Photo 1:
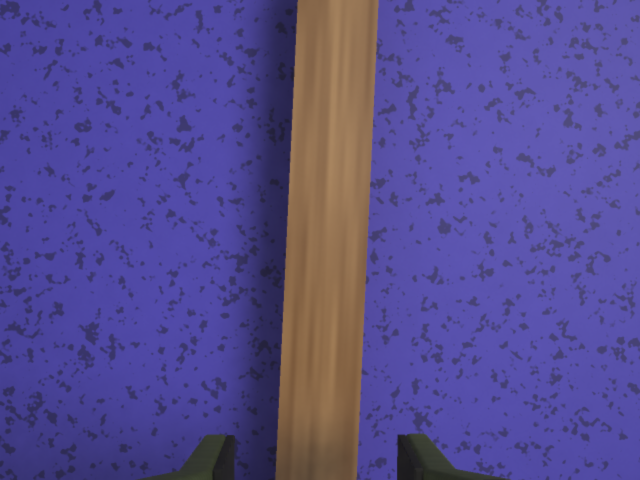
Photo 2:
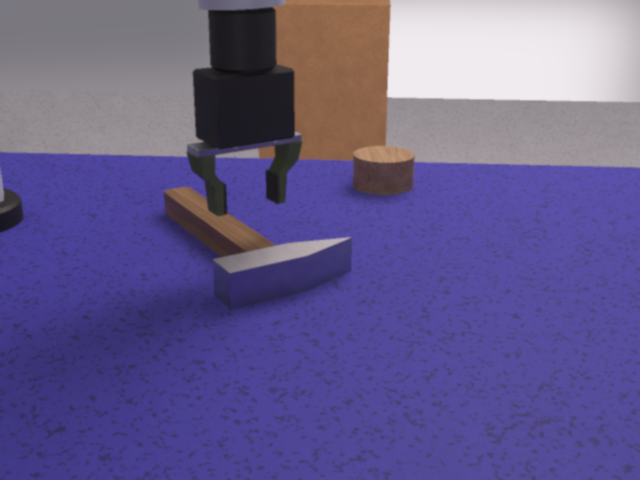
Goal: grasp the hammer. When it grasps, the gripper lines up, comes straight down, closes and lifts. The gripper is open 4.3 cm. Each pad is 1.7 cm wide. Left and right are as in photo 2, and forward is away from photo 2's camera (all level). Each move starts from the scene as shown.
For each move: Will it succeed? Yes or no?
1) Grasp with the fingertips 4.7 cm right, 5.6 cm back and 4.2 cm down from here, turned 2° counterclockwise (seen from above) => No
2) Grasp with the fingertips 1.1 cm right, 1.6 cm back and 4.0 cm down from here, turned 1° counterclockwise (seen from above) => Yes
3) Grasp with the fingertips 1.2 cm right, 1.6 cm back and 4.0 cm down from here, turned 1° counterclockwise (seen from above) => Yes
